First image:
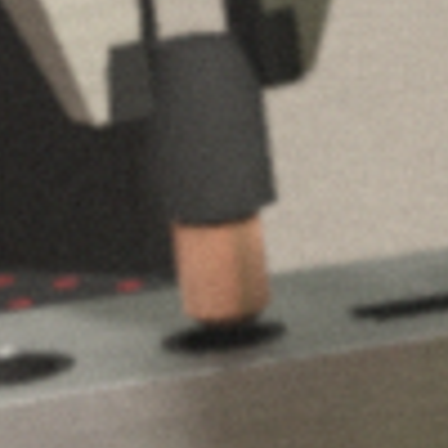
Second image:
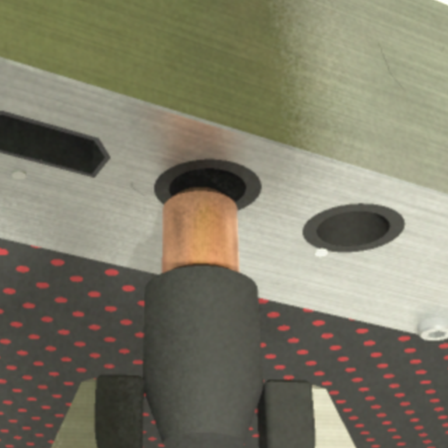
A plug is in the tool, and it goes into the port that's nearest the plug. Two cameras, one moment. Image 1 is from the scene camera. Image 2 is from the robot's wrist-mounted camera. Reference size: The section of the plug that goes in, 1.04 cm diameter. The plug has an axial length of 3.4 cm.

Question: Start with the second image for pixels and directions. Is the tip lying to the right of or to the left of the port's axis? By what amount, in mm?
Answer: 1 mm left
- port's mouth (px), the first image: (223, 337)
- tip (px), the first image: (229, 318)
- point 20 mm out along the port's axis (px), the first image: (201, 175)
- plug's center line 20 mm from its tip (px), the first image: (207, 156)
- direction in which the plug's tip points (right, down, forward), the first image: [0.08, 0.95, 0.29]
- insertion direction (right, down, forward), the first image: [0.08, 0.95, 0.29]
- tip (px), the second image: (199, 201)
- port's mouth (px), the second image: (207, 189)
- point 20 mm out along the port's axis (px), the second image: (210, 319)
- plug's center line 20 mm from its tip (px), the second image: (201, 333)
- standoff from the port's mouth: 2 mm
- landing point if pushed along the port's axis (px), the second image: (199, 188)
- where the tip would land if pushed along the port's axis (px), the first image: (231, 334)
